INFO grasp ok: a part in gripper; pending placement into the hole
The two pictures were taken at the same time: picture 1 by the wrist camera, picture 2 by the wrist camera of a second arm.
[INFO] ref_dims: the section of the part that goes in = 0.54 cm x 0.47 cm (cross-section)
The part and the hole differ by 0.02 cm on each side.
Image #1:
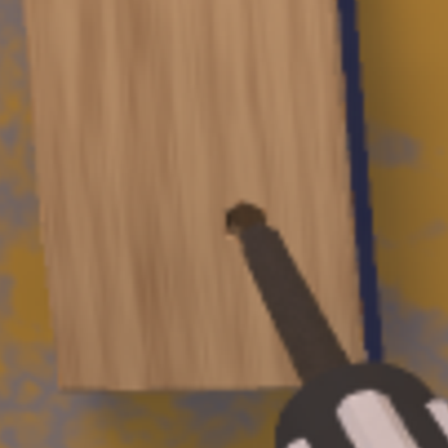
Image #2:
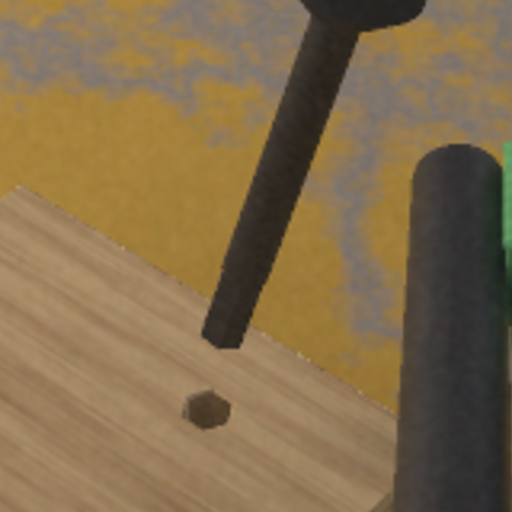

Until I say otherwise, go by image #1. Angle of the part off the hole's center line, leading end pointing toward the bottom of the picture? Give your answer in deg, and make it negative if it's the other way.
-7.9

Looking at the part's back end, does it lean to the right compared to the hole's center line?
Yes

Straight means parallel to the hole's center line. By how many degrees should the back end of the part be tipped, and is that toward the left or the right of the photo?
13.8°, toward the left.

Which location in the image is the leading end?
(259, 240)

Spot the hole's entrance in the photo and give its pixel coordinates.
(246, 223)

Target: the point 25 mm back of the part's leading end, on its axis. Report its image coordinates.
(300, 322)

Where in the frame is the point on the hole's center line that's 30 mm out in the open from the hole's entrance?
(225, 282)

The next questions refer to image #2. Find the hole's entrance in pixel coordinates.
(208, 409)

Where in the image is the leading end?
(221, 336)

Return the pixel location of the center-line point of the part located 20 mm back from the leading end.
(269, 204)

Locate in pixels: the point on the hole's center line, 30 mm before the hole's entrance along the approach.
(206, 223)

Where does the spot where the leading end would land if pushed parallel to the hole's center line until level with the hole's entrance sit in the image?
(221, 397)

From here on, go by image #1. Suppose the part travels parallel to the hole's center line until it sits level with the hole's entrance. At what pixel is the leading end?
(264, 222)
